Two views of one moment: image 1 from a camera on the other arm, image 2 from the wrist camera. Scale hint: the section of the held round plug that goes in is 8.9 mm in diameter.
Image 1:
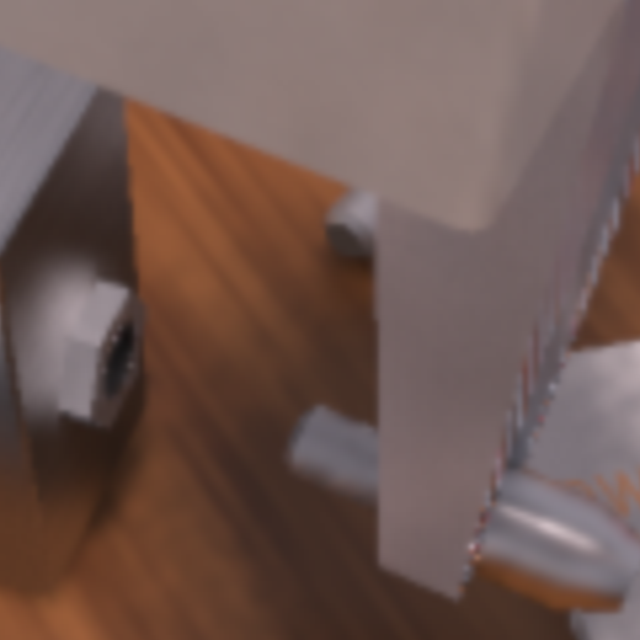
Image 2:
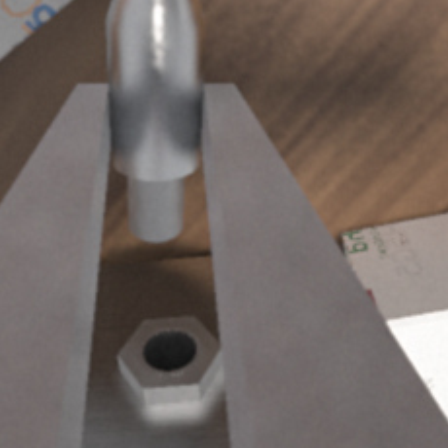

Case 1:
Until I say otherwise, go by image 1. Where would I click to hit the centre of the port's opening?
(119, 360)
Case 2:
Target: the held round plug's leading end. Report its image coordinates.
(297, 436)
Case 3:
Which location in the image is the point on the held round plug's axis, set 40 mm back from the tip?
(606, 567)
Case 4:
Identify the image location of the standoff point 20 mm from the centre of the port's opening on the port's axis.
(277, 406)
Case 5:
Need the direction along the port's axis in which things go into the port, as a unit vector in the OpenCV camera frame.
[-0.95, -0.28, 0.12]
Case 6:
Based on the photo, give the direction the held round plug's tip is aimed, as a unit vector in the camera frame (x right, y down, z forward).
[-0.91, -0.39, 0.15]
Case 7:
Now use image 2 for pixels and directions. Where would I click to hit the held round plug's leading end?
(155, 231)
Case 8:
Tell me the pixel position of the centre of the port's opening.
(169, 350)
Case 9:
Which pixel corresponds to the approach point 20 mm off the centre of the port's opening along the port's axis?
(157, 261)
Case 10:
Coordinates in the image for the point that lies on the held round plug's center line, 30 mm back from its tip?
(155, 61)
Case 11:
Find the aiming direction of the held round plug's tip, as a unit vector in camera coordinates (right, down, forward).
[0.00, 0.88, 0.48]
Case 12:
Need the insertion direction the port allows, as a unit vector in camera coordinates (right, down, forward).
[0.11, 0.85, 0.51]
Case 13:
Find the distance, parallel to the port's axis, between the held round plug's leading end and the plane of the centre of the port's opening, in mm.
23 mm
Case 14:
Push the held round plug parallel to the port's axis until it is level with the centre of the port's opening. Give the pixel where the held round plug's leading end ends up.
(169, 331)
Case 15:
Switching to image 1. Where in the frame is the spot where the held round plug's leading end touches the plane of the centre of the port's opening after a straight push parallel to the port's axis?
(121, 384)
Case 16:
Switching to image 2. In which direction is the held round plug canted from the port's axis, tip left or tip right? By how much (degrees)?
Left, 6.5 degrees
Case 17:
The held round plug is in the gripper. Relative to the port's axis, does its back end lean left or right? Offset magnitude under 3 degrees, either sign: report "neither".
Right
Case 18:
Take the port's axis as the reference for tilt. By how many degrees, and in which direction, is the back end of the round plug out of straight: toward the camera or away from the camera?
1.7°, away from the camera
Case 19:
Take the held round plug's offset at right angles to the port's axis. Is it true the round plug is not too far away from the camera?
No
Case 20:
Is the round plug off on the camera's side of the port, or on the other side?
the other side
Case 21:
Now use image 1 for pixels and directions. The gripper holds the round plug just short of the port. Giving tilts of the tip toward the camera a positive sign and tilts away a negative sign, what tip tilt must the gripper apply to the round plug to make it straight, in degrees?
+1.9°
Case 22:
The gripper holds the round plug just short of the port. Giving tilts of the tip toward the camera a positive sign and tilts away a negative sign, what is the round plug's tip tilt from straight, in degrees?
-1.9°
